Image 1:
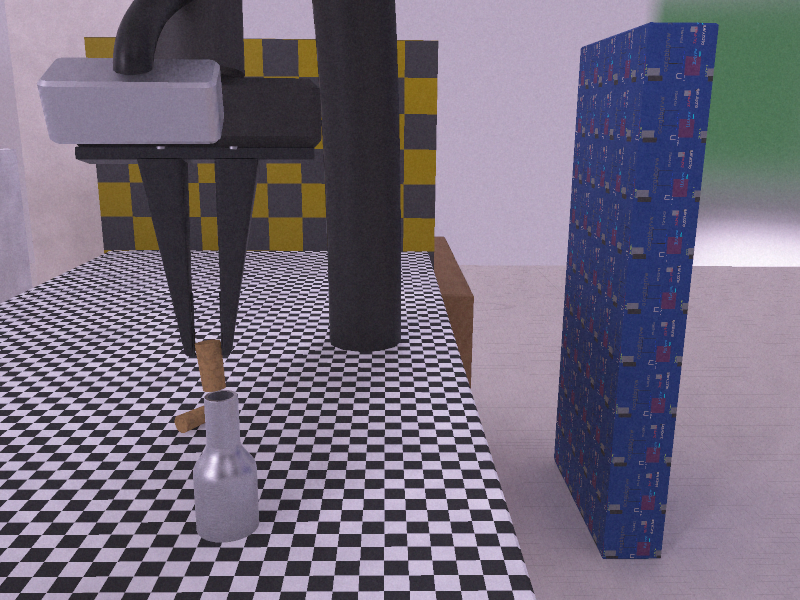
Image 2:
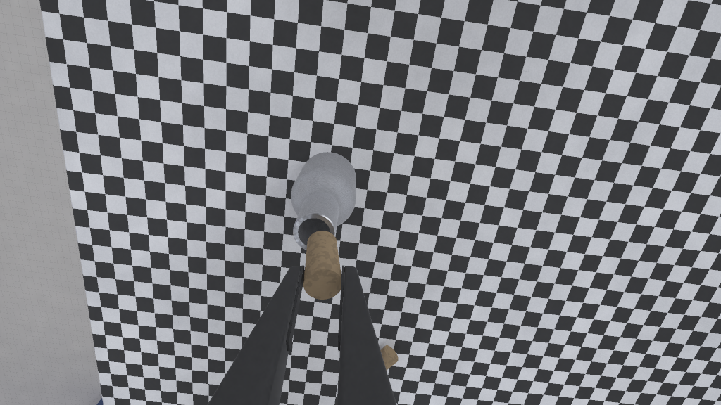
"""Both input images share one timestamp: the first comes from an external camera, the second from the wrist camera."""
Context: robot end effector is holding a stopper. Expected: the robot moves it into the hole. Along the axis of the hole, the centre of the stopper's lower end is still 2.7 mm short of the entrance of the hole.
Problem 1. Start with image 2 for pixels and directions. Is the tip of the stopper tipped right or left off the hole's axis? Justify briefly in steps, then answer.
Tip at [322, 243]
20 mm back along its center line: [322, 275]
If it were straight, that would be at [316, 269]
The difference has a component of 7.5 px right
At about 2.91 px/mm, that's 7.5 / 2.91 = 2.6 mm
Its tail end leans asin(2.6 / 20) = 7° that way, so its tip points left
Answer: Left
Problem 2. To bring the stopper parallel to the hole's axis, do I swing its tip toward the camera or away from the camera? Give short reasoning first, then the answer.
Tip at [322, 243]
20 mm back along its center line: [322, 275]
If it were straight, that would be at [316, 269]
The difference has a component of 5.2 px away from the camera
At about 2.52 px/mm, that's 5.2 / 2.52 = 2.1 mm
Its tail end leans asin(2.1 / 20) = 6° that way, so its tip points toward the camera
Answer: Away
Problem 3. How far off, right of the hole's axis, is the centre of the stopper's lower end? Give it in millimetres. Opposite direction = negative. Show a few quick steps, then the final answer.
Tip at [322, 243], hole at [314, 233]
Gap along the axis ≈ 2.7 mm
Pushed straight in, it lands at [322, 240]
Its miss has a component of 9.9 px right
Scale that way ≈ 2.51 px/mm
Offset = 9.9 / 2.51 = 3.9 mm
Answer: 3.9
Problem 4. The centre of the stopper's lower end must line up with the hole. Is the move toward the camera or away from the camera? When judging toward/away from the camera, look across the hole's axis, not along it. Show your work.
Image 2: tip at [322, 243], hole at [314, 233]
Image 1: tip at [214, 388], hole at [220, 395]
Let g be the gap along the axis, d the offset away from image 2's camera, and s the offset to the right in image 2
s ≈ 3.9 mm
In image 2 it looks 3.0 mm out along the axis: 0.44 g + 0.9 d - 0.03 s = 3.0
In image 1 it looks 3.7 mm out along the axis: 0.93 g + 0.34 d + 0.12 s = 3.7
Solving: g = 2.7 mm, d = 2.1 mm
Answer: Toward
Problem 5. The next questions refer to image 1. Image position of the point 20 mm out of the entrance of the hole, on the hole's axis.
[218, 358]
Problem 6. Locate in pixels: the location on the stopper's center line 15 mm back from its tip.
[210, 360]
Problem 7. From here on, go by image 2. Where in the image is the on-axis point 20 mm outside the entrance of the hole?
[307, 257]
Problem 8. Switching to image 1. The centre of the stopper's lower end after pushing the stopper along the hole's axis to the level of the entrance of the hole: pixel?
[214, 393]
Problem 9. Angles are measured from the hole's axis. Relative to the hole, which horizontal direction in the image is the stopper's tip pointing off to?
Right
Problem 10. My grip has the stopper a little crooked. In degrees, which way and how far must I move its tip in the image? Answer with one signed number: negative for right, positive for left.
5°
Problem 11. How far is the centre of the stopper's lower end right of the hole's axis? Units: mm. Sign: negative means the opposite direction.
-2.9
